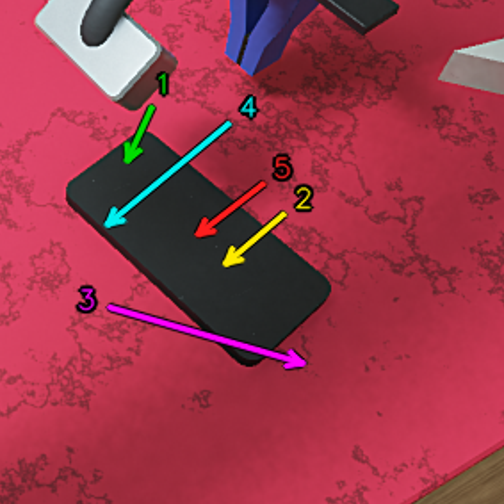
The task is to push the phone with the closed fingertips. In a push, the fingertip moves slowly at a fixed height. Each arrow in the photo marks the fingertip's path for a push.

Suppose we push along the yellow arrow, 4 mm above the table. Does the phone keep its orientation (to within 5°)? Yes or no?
No
